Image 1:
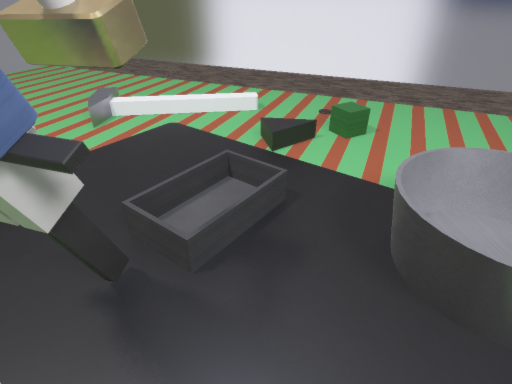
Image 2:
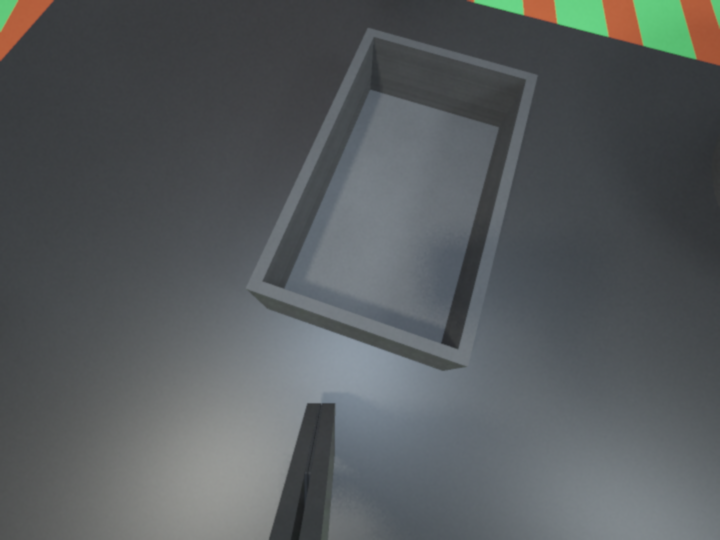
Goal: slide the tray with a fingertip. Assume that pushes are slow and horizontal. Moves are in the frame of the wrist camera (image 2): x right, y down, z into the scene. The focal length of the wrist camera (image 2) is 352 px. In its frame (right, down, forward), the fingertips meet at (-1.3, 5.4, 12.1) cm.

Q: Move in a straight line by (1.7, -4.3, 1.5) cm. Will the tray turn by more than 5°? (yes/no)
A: no

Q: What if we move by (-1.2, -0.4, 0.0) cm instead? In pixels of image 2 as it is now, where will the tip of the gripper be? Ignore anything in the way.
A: (287, 416)

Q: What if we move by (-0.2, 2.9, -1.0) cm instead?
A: (311, 533)

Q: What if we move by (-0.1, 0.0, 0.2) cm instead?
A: (318, 425)

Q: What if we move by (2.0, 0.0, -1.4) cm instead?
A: (380, 448)
